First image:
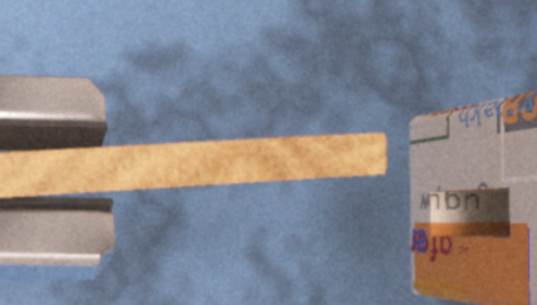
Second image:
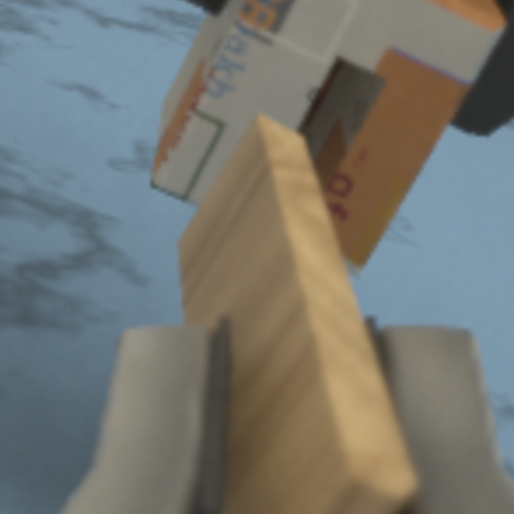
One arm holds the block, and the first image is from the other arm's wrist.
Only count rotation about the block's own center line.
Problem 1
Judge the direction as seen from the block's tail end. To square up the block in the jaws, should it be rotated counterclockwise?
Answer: yes
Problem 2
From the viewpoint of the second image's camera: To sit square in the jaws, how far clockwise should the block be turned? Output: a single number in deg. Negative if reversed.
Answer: -32
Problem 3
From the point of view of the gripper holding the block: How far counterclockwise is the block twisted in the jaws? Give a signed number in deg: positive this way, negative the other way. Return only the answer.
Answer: -32
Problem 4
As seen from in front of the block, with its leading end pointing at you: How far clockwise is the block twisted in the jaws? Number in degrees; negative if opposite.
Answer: -32
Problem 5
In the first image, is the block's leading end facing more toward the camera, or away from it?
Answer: away
